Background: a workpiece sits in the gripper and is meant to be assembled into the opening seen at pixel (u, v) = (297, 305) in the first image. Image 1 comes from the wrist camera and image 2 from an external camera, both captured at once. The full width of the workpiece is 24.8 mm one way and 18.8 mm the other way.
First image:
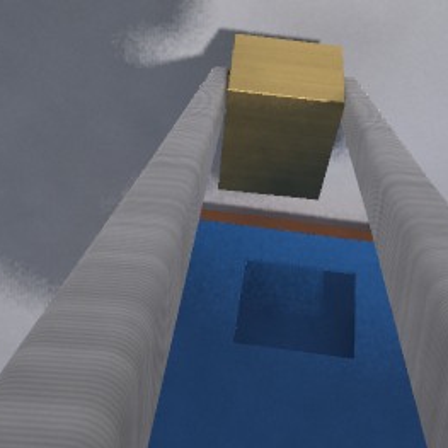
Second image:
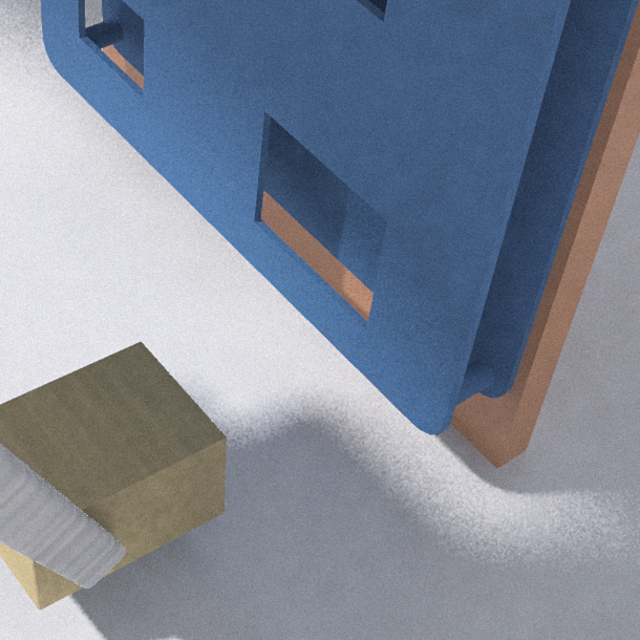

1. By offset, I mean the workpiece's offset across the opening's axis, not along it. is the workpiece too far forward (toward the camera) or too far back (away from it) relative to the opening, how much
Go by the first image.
too far back, 17.6 mm
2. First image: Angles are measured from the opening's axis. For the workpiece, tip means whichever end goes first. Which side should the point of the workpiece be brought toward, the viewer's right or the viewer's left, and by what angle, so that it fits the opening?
The viewer's right, 3°
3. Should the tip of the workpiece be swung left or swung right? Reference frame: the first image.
It should be swung right.
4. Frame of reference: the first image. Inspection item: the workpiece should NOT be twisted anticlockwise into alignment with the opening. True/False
True
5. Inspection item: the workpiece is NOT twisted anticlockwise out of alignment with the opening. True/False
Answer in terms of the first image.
False
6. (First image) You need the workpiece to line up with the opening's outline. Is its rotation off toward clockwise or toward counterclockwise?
It's off toward counterclockwise.
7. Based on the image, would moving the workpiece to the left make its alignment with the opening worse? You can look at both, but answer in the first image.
Yes
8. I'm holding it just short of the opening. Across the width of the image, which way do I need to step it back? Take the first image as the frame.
To the right.
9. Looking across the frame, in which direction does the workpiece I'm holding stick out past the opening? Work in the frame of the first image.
To the left.
